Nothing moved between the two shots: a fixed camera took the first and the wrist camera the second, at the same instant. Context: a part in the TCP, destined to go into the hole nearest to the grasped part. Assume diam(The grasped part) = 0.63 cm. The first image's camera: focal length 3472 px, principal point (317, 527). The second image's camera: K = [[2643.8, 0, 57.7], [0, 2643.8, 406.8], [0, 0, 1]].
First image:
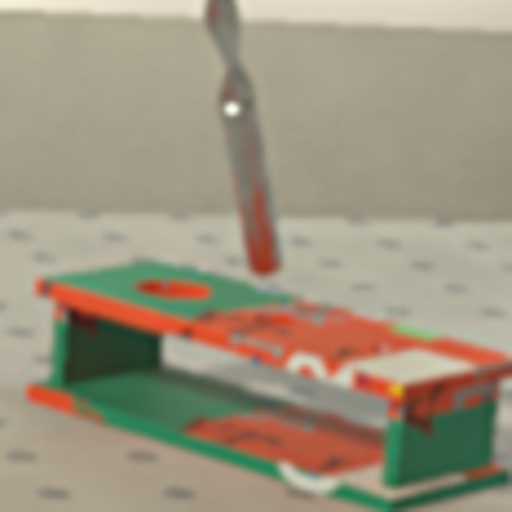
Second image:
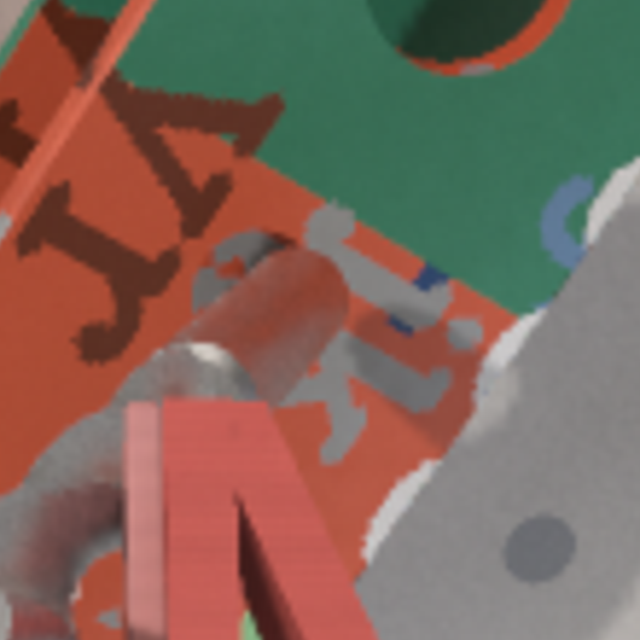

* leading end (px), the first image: (266, 268)
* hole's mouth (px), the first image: (275, 318)
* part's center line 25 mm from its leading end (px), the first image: (245, 148)
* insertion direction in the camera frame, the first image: [-0.09, 0.96, 0.28]
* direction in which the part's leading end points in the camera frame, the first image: [0.14, 0.77, 0.62]
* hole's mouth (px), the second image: (254, 291)
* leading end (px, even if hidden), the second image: (298, 298)
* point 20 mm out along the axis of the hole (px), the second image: (340, 406)
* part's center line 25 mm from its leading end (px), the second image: (227, 371)
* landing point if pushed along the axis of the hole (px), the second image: (263, 253)
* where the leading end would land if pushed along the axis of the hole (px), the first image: (262, 316)

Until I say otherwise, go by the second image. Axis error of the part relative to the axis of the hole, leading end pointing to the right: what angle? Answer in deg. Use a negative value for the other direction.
24

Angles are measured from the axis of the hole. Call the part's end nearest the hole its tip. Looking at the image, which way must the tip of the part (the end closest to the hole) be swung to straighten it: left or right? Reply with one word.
left

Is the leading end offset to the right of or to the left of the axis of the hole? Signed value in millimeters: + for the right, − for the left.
0.6

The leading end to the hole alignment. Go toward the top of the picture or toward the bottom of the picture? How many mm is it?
2.5 mm down

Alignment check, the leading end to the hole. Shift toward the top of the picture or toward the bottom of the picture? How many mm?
2.5 mm down

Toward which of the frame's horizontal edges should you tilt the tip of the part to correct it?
Toward the top edge

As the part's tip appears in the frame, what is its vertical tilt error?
Tip tilted down

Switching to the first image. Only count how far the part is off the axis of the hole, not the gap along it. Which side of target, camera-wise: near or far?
Far.
